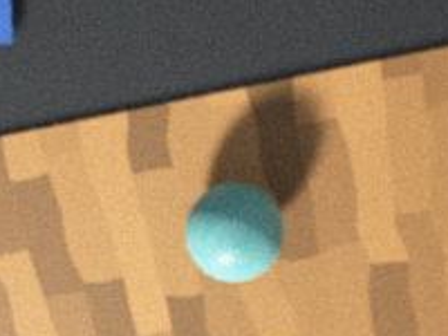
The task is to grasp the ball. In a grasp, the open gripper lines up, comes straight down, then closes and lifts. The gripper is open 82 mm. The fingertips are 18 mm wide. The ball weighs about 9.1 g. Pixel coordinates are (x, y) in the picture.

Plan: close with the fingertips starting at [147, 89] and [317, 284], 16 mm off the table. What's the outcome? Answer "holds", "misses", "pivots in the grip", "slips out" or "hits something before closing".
holds
